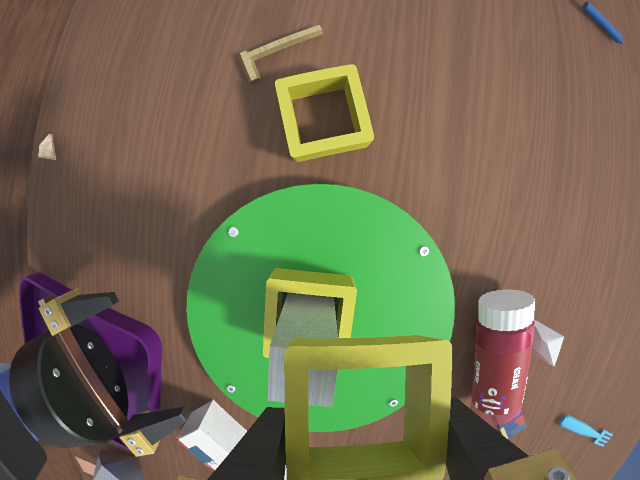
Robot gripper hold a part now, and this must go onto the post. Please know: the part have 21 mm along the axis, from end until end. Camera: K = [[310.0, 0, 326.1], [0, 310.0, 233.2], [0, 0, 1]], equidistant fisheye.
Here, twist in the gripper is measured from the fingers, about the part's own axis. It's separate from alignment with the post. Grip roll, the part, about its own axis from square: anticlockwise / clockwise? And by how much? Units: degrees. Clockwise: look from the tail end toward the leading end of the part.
1° clockwise
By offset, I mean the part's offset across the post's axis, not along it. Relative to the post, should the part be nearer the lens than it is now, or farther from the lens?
Nearer
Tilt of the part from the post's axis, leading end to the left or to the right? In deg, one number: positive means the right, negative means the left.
-4
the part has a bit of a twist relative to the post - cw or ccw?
ccw
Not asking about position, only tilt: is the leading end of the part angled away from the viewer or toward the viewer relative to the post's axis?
away
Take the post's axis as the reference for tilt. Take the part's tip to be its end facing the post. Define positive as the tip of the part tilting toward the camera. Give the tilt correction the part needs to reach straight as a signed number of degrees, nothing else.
21
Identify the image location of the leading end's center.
(357, 402)
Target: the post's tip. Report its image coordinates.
(302, 378)
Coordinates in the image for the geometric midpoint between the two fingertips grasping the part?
(363, 415)
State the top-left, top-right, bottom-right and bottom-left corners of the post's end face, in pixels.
(269, 345), (339, 352), (332, 406), (267, 400)
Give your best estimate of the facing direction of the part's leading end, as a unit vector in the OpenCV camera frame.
[-0.07, 0.24, 0.97]
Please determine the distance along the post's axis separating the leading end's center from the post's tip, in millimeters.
10.9
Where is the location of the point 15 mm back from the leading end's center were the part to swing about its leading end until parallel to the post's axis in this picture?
(363, 435)
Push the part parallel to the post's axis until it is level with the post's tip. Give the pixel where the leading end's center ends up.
(354, 383)
